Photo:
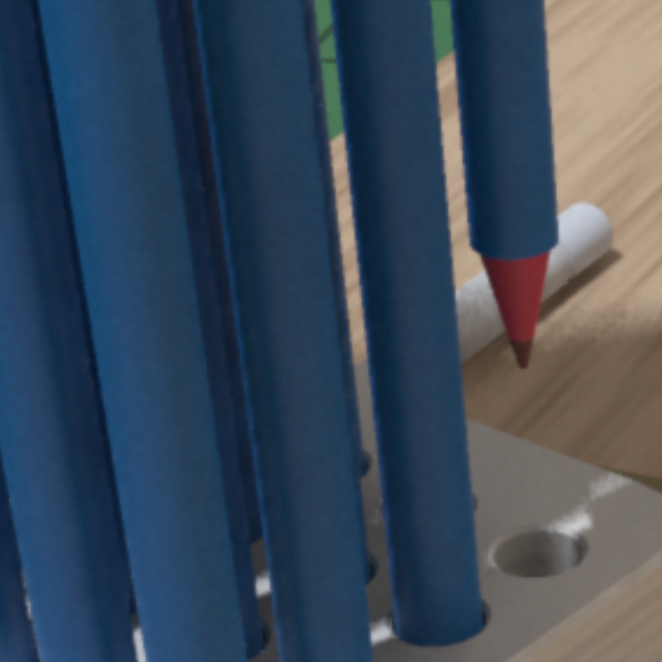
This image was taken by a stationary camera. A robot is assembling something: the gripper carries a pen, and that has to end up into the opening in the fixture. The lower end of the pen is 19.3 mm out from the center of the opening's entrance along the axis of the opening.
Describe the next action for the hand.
It's lined up and straight, so slide it straight in.

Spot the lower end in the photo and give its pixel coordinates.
(523, 366)

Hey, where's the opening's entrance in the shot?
(538, 550)

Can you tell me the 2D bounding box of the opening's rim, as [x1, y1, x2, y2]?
[493, 526, 583, 574]

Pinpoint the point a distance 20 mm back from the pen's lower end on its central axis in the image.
(508, 159)

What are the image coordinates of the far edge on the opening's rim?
(536, 527)

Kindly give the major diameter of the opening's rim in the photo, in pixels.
90

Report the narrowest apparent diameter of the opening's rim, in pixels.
47

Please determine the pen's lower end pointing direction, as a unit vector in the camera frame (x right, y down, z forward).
[-0.01, 0.86, 0.51]

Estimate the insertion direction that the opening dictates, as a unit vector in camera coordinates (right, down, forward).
[-0.01, 0.86, 0.51]

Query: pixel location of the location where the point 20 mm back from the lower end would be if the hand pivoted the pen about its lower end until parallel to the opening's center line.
(508, 159)

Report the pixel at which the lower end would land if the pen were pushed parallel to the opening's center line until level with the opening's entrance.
(536, 550)
